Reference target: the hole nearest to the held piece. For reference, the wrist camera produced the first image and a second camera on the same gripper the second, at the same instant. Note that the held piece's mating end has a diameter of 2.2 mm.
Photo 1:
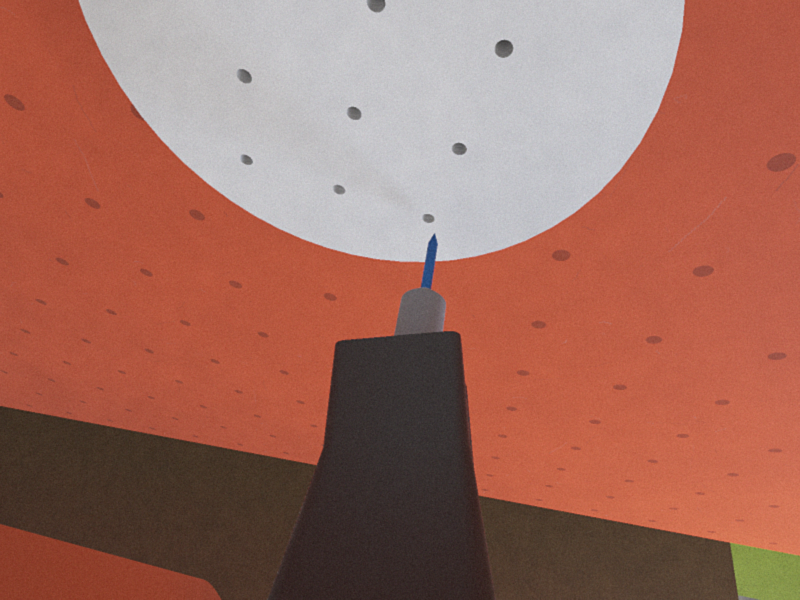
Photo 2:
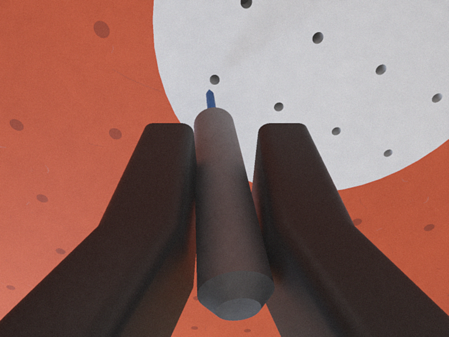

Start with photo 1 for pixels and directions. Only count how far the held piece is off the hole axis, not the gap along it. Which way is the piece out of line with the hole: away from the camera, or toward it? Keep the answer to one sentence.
It is out of line away from the camera.

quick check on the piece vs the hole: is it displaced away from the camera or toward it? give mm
away from the camera, 1 mm

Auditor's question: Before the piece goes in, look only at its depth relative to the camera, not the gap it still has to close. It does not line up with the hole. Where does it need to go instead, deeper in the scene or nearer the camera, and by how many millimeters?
Nearer the camera, 1 mm

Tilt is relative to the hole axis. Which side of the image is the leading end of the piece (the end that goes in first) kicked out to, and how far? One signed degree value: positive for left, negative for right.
2°

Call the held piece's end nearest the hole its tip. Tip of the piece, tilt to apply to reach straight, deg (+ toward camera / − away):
6°

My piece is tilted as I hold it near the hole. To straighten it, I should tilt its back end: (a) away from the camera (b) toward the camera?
a

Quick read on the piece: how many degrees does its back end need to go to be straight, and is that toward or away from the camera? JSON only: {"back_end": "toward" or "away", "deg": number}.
{"back_end": "away", "deg": 6}

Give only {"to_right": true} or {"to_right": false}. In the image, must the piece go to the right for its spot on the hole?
{"to_right": false}

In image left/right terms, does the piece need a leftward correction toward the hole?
Yes

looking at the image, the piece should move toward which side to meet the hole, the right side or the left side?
the left side
